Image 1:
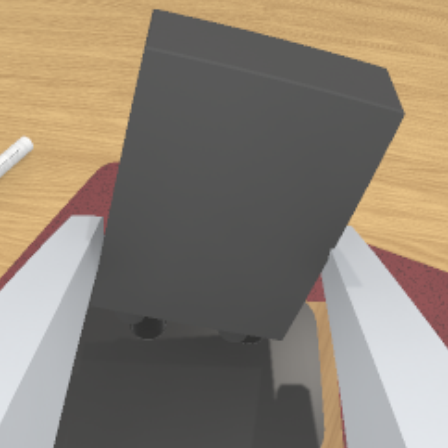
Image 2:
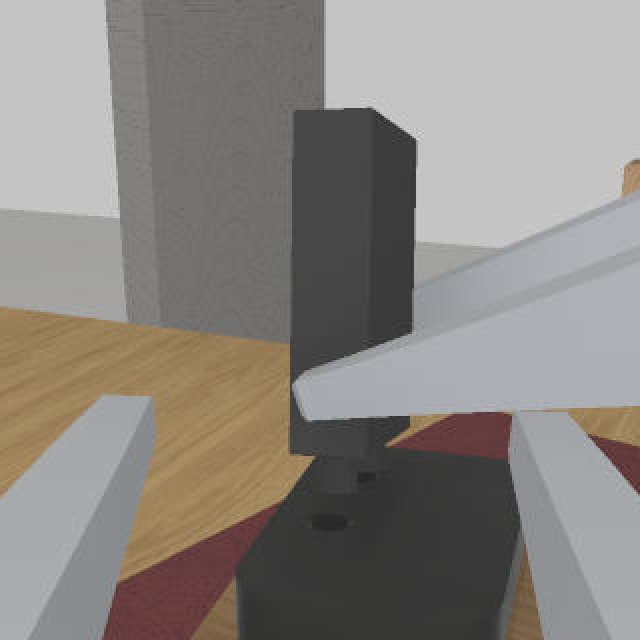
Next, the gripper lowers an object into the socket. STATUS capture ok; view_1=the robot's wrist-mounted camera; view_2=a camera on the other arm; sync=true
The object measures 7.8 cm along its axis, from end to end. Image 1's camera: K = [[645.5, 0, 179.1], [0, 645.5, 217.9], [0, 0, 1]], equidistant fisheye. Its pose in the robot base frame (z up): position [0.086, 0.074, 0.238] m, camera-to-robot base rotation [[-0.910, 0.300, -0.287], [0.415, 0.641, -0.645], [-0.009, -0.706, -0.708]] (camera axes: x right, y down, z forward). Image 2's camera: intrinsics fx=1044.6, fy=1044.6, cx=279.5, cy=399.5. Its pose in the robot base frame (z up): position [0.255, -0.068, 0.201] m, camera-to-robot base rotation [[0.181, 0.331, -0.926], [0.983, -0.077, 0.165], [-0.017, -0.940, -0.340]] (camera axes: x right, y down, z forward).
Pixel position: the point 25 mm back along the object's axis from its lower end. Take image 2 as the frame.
(356, 370)

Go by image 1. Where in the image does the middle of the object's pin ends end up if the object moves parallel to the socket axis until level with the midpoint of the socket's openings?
(181, 335)

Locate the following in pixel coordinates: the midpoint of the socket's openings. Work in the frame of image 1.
(198, 326)

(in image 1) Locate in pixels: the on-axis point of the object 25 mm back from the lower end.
(205, 257)

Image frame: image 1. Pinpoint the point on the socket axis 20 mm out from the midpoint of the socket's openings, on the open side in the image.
(199, 278)

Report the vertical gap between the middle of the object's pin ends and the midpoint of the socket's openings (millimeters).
6

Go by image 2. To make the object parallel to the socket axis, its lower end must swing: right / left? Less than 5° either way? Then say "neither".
neither

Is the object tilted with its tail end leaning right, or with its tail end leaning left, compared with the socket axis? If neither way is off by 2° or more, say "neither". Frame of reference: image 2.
neither

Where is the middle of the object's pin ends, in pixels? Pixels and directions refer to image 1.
(181, 322)

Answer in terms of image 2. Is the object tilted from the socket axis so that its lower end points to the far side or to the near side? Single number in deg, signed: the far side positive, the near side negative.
-13

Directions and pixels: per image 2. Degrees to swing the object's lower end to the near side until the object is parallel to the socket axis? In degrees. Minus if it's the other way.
-13

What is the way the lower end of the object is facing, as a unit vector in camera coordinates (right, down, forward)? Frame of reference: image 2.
[-0.01, 0.99, 0.12]

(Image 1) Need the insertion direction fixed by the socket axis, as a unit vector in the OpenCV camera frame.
[0.01, 0.71, 0.71]

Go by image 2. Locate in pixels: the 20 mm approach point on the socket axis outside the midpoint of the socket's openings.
(345, 415)

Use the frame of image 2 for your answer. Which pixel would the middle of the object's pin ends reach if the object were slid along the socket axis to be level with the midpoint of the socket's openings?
(353, 505)

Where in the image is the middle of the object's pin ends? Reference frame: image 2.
(353, 481)

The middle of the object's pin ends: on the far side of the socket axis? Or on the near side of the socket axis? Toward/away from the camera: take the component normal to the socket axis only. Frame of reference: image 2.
near side

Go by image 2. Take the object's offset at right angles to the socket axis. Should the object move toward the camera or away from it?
away

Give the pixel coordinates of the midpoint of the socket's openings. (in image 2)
(345, 496)

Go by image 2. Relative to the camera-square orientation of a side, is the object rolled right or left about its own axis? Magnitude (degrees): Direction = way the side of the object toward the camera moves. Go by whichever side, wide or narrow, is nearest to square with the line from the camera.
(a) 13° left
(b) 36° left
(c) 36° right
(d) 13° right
a

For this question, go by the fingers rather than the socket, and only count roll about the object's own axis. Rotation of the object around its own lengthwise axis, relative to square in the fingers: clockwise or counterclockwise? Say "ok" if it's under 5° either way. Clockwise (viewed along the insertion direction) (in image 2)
ok

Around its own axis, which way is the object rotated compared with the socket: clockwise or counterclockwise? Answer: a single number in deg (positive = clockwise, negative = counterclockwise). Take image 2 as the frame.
0

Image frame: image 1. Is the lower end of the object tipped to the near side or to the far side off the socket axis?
near side

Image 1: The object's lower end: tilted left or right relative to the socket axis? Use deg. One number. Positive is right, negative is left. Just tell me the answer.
-13

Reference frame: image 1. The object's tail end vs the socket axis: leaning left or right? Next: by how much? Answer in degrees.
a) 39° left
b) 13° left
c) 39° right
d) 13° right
d
